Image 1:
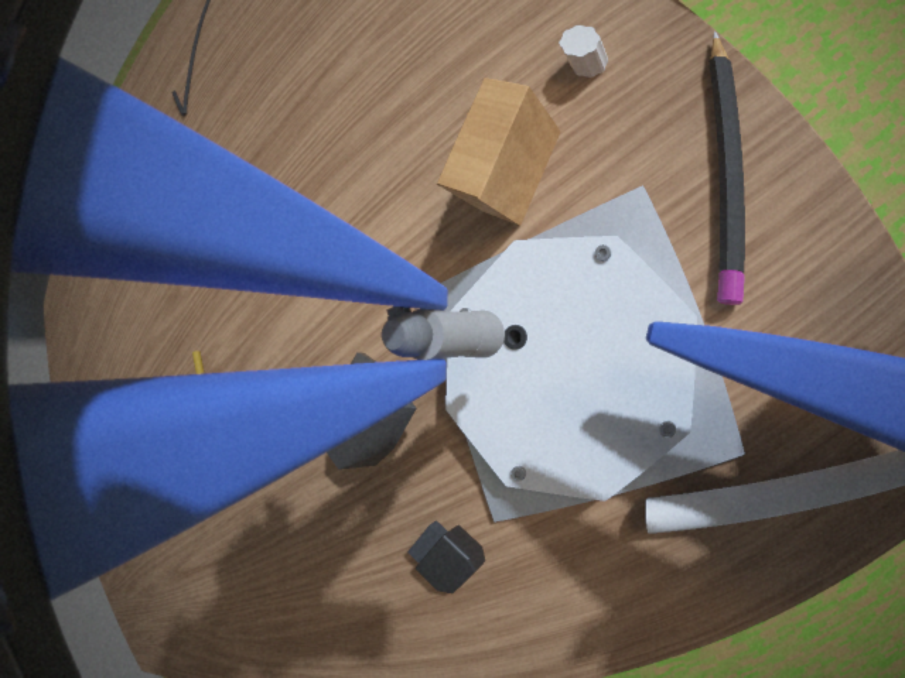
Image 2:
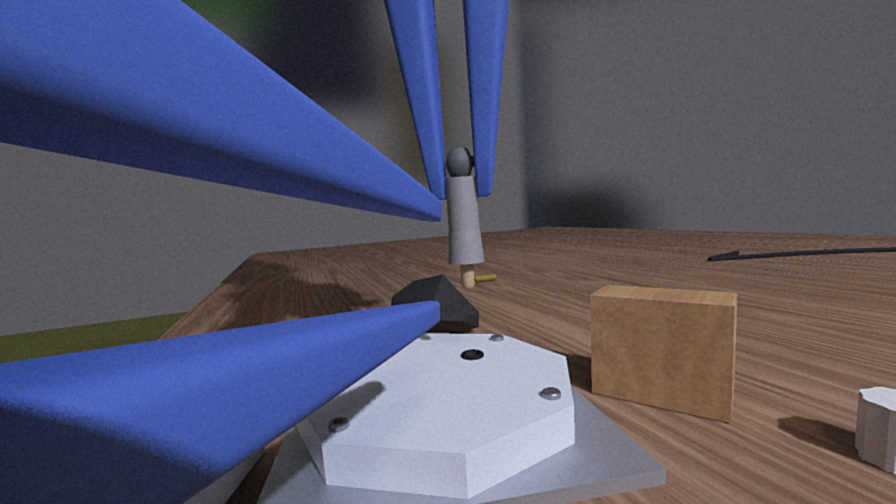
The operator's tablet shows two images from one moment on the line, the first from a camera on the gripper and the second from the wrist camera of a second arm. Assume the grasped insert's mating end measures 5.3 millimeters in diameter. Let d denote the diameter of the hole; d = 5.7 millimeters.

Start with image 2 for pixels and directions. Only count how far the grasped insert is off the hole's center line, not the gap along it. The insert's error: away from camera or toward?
Toward the camera.
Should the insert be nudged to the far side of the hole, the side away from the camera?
Yes
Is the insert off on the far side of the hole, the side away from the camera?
No
